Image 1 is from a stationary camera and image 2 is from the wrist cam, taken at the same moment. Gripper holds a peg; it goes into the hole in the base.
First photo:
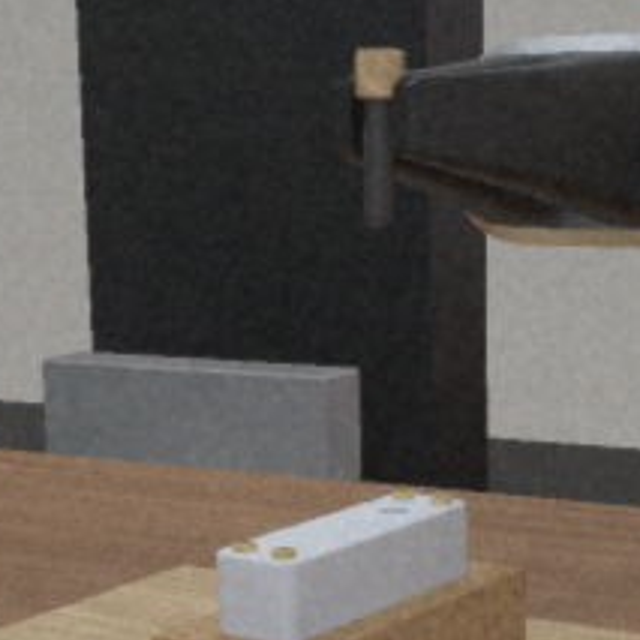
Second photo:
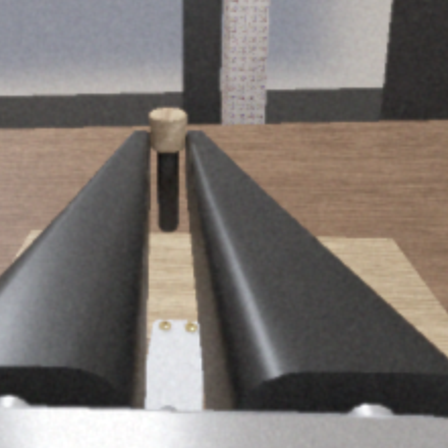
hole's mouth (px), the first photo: (393, 511)
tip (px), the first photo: (377, 227)
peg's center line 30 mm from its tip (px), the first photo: (379, 94)
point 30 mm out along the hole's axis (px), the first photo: (391, 384)
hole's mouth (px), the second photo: (168, 413)
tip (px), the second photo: (168, 231)
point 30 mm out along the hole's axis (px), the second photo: (167, 338)
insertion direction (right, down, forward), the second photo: [0.03, 0.96, 0.28]
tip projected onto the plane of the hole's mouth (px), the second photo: (169, 405)
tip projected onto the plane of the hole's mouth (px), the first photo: (383, 514)
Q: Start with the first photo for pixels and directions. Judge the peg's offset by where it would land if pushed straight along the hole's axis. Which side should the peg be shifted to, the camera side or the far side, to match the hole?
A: The far side, 2.9 mm.
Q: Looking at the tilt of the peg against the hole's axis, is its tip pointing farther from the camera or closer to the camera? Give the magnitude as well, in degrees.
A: closer, 3°
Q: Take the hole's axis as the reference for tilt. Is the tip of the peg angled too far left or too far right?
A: Too far left
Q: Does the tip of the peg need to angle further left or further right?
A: Further right
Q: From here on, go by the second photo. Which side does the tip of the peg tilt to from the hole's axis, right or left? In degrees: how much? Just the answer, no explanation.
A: 0°
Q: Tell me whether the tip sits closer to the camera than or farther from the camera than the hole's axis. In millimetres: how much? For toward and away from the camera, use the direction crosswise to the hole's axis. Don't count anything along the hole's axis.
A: farther, 3.7 mm
